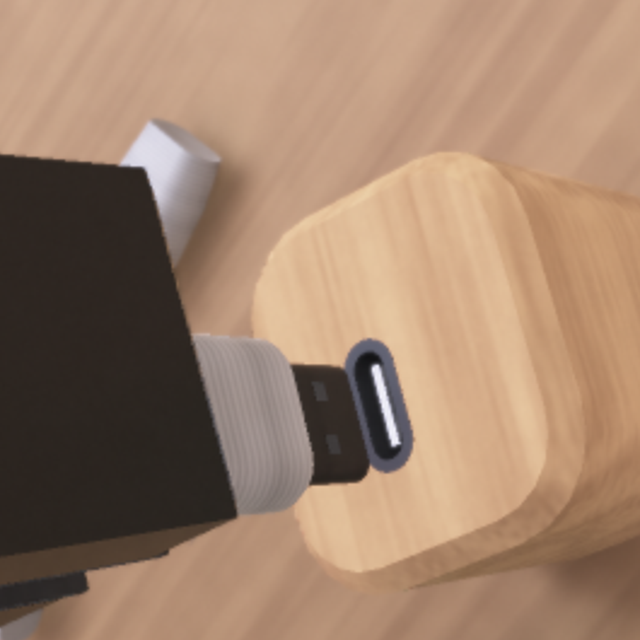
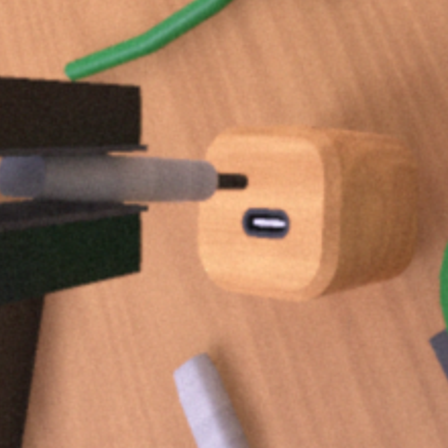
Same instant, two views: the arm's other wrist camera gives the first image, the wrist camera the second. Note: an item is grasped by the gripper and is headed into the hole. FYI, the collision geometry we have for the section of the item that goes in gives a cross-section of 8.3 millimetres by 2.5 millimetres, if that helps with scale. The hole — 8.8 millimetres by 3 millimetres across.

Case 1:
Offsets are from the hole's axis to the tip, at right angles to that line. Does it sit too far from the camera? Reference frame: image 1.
No.

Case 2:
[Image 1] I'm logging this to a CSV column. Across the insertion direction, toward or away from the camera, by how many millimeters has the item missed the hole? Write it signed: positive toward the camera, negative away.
7.9

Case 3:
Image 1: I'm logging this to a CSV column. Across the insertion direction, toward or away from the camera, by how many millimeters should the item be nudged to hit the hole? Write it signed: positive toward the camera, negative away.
-7.9

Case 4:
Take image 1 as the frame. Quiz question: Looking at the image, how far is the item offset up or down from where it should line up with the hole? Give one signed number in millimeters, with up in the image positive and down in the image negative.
-1.3 mm

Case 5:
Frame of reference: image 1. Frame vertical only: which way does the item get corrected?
Toward the top
